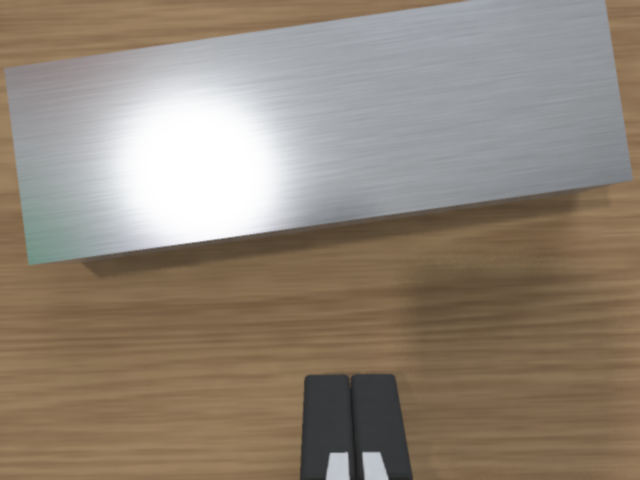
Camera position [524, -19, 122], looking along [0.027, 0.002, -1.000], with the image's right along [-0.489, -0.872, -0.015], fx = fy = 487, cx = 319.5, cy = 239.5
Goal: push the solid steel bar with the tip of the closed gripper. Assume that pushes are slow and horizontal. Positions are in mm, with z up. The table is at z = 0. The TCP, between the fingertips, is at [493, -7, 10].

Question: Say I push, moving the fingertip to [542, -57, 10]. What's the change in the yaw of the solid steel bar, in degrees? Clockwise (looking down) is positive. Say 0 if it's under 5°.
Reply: -26

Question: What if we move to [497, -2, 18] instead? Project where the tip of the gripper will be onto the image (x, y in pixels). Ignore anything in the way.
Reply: [320, 401]

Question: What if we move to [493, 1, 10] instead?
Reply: [318, 412]
